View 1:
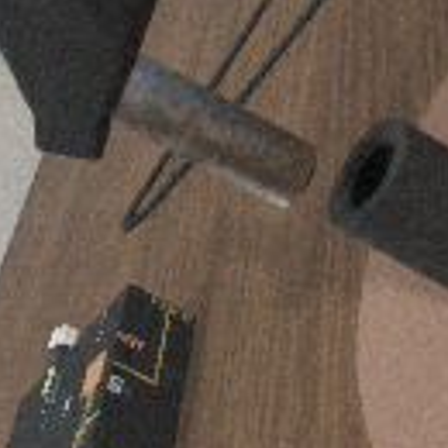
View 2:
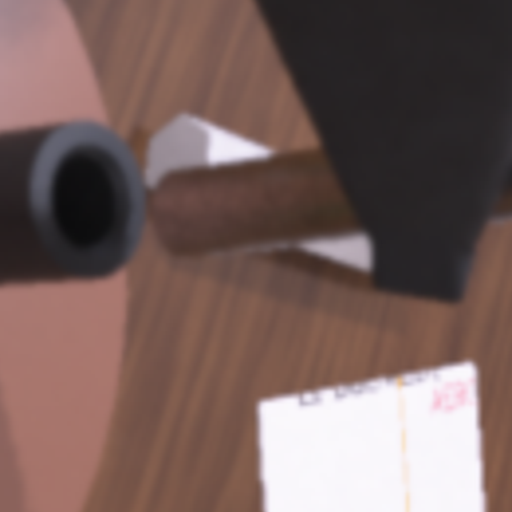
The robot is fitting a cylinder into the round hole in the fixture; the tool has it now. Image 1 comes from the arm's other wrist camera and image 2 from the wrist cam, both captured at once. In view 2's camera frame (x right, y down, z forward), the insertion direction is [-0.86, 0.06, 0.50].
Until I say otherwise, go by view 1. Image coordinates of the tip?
x=298, y=176
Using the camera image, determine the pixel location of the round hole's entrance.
x=366, y=171
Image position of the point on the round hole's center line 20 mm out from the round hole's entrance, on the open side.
x=260, y=110
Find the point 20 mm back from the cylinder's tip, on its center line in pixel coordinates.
x=191, y=121
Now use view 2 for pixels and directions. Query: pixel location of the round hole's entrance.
x=91, y=200
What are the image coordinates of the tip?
x=177, y=214
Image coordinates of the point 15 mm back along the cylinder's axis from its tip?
x=275, y=201
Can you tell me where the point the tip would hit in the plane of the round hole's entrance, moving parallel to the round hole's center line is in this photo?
x=127, y=219
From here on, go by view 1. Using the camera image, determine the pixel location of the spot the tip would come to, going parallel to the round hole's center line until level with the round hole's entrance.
x=340, y=200
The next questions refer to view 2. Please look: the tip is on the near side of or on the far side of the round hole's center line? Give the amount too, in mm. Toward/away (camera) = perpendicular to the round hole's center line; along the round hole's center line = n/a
6.1 mm to the far side
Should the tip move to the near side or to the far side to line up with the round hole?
near side
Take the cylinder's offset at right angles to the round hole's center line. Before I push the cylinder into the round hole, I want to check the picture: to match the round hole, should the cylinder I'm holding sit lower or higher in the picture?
higher
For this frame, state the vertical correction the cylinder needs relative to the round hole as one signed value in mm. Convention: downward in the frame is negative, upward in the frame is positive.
+2.8 mm
